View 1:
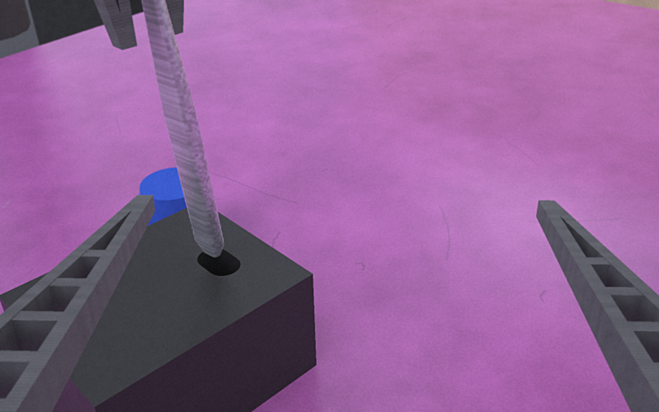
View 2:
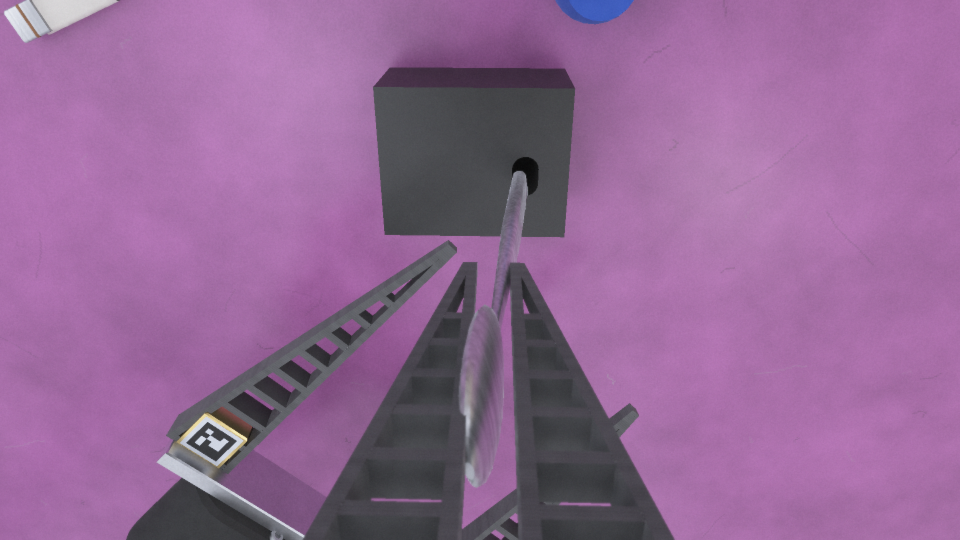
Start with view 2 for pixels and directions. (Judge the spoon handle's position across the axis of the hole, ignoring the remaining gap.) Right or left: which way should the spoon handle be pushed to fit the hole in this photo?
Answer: It should be pushed to the right.
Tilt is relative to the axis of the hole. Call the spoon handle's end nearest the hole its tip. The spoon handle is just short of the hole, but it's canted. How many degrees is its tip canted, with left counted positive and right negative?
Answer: -6°
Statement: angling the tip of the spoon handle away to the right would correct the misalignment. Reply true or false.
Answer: false
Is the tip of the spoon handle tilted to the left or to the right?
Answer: The tip is tilted to the right.
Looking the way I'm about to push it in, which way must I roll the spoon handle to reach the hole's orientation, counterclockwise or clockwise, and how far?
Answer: Clockwise, 9°.
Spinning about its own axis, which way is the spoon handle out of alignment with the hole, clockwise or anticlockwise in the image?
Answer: It's out anticlockwise.
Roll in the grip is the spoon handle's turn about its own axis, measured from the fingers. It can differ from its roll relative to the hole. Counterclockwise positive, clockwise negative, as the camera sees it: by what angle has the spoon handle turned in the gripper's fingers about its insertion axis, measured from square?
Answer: 9°
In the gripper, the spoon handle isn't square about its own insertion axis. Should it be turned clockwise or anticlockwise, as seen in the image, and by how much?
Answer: clockwise, 9°
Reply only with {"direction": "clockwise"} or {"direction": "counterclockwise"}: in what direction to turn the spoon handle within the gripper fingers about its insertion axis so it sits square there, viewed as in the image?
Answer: {"direction": "clockwise"}
